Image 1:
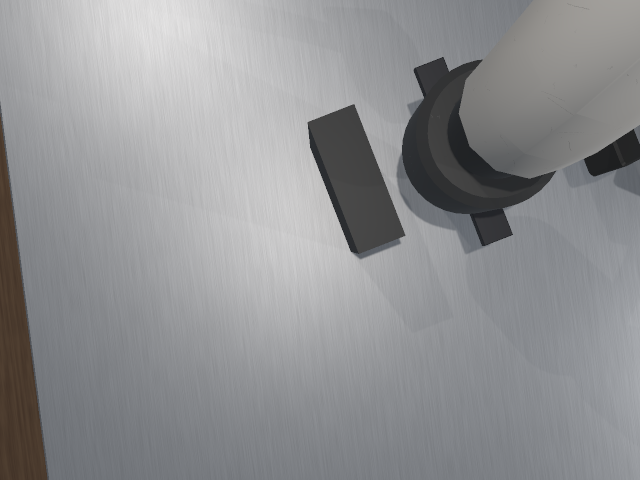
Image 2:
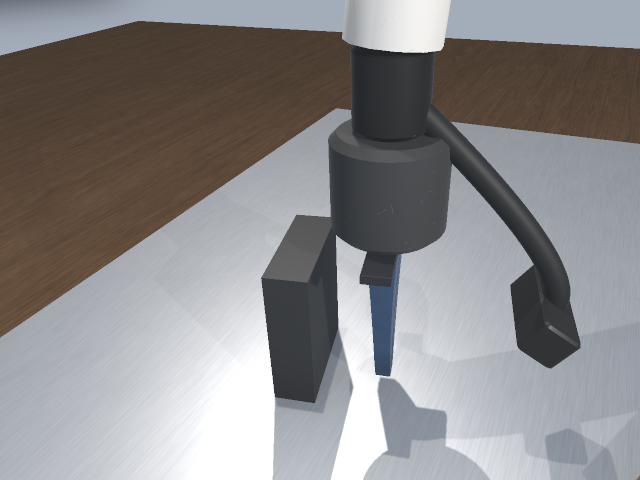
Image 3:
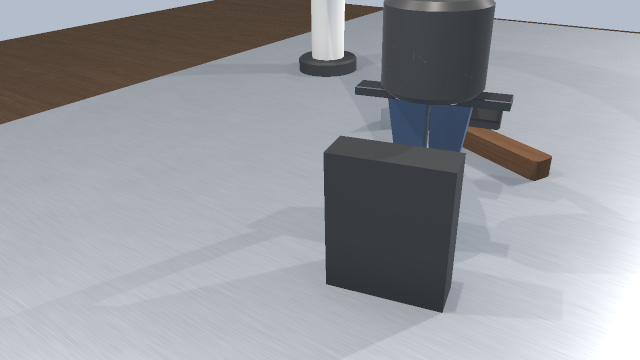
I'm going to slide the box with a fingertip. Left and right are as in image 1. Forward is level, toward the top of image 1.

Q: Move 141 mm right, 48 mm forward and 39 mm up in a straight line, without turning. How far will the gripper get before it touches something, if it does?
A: All the way
